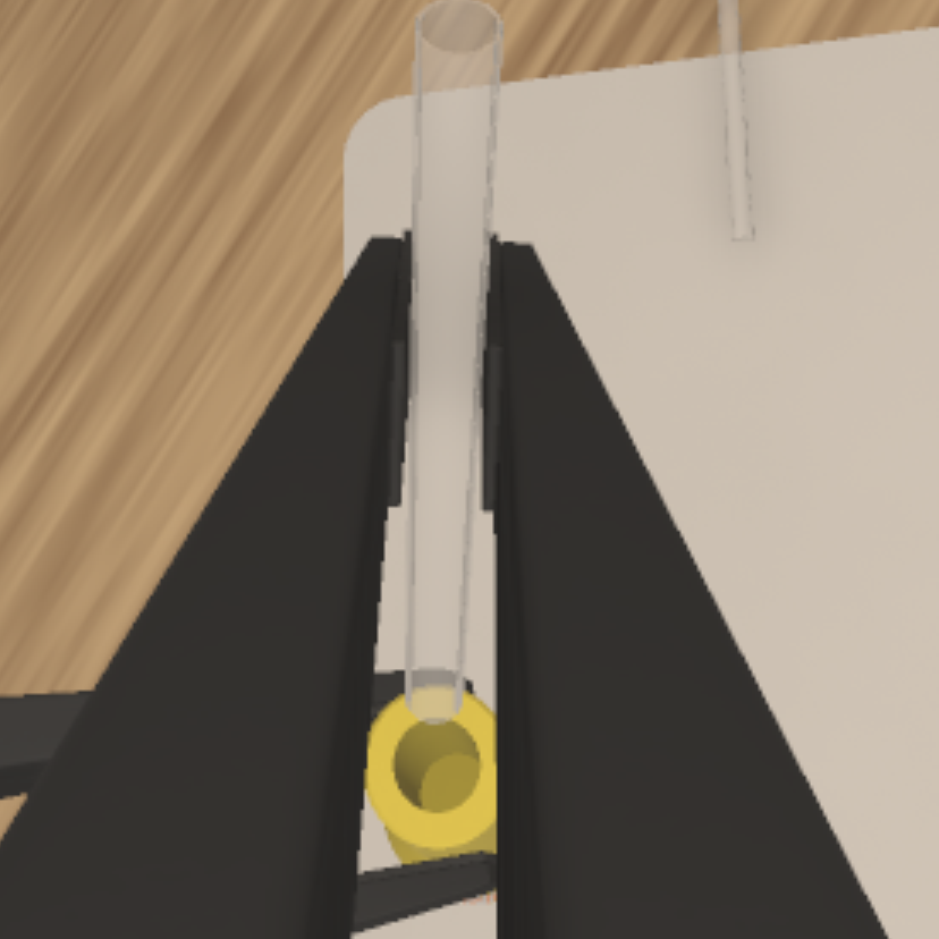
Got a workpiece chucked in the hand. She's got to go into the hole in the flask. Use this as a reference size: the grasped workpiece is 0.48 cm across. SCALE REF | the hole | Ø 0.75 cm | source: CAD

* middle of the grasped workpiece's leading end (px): [434, 696]
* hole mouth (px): [436, 764]
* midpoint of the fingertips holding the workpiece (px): [448, 303]
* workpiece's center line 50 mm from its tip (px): [448, 317]
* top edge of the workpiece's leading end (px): [433, 668]
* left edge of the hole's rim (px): [393, 765]

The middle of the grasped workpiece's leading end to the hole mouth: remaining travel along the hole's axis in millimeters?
Unclear from nearly end-on: probably 0 to 14 mm. A look from the side would help.
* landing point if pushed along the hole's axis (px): [440, 707]

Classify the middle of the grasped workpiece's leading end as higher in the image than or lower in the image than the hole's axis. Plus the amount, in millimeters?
higher, 4.5 mm

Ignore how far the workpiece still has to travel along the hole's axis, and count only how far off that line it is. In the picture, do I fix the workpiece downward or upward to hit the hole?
Fix it downward in the picture.

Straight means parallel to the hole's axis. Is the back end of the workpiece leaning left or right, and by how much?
Right, 5°

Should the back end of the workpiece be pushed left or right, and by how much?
Left, 5°

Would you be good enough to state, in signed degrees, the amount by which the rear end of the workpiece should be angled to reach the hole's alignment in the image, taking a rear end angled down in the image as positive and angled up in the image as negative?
+20°
